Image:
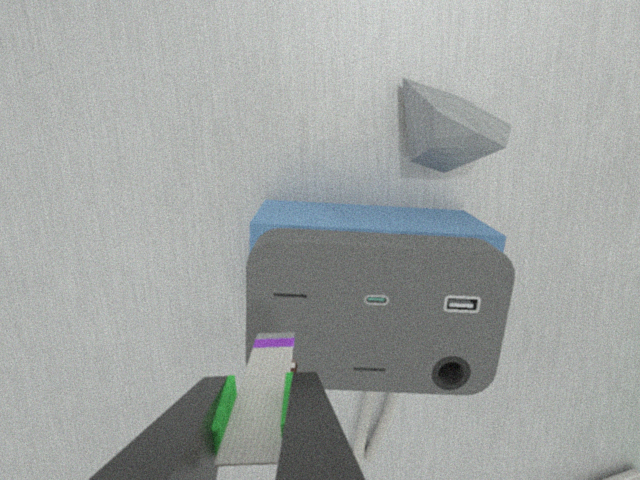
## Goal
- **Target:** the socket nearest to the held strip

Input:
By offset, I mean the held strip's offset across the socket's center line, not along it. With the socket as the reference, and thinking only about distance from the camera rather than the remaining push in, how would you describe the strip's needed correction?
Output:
Closer to the camera
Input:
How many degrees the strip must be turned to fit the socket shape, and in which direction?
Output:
5.8° clockwise
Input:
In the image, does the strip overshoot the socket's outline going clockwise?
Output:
No.
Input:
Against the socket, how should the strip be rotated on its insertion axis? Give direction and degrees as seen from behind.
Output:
Clockwise 5.8°
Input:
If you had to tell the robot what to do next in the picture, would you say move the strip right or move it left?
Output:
I'd say move it right.
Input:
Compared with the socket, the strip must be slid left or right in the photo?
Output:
Right
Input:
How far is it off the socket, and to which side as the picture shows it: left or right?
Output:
2.6 mm to the left
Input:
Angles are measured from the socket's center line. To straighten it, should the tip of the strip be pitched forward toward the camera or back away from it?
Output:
The tip should be pitched forward toward the camera.
